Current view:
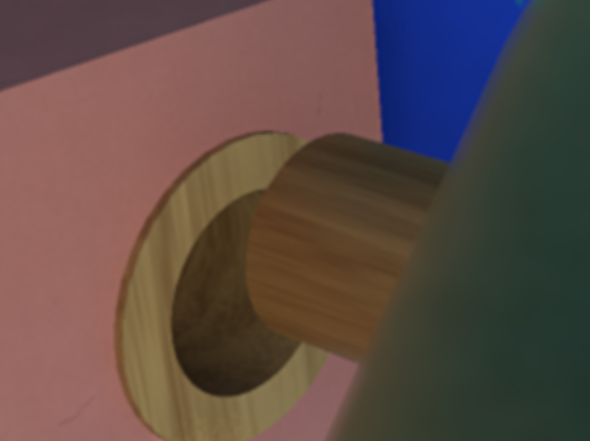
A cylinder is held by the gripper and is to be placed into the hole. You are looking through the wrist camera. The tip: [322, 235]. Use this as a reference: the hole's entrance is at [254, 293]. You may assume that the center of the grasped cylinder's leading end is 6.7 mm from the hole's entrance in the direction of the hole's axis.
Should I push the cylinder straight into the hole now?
Not yet. Swing the cylinder's tail end 2 degrees up in the image, pivoting on its tip. Move the cylinder 8.5 mm down in the image. Then push it straight in.
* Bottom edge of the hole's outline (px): [219, 396]
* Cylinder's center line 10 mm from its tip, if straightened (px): [394, 255]
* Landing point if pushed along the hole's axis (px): [276, 222]
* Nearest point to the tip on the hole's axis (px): [299, 307]
